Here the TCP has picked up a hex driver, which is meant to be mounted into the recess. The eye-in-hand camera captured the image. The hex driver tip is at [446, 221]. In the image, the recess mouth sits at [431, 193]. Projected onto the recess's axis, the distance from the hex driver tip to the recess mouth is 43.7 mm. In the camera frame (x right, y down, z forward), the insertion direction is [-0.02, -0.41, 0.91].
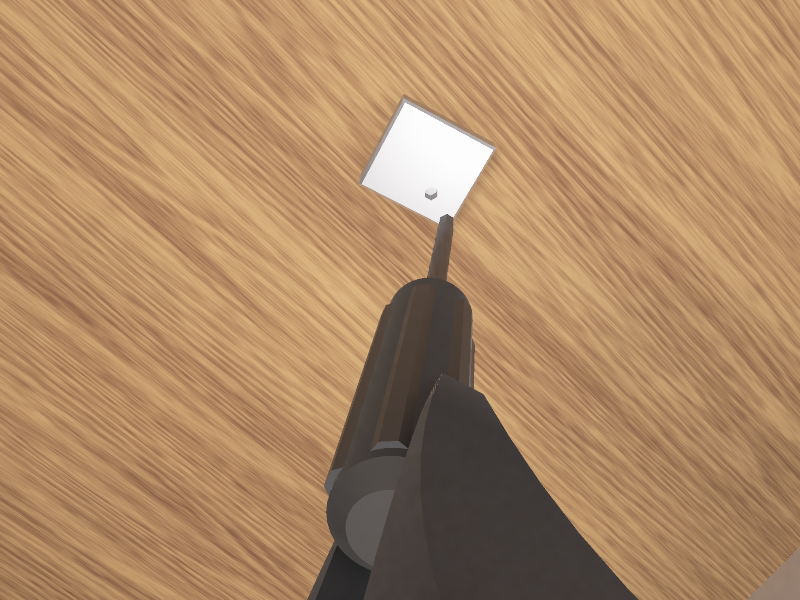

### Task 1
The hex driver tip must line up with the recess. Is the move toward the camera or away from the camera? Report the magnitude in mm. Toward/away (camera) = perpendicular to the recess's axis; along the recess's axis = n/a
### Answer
4 mm away
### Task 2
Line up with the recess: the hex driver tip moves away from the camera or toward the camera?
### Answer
away
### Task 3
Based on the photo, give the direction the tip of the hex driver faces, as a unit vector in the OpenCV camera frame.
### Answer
[0.09, -0.33, 0.94]
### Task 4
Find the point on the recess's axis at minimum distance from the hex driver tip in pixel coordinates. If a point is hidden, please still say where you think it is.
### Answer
[438, 236]
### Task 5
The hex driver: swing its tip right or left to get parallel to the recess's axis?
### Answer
left
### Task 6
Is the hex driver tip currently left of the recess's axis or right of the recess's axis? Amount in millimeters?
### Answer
3 mm right
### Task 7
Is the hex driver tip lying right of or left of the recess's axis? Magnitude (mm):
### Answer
3 mm right
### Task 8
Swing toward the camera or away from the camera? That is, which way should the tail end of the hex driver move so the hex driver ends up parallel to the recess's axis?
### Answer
away
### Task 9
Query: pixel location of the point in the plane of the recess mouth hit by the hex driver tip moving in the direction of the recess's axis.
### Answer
[438, 180]
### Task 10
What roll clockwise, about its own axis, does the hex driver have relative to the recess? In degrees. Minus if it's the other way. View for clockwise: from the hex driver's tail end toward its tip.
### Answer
3
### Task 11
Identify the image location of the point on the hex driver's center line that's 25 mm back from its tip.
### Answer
[443, 243]
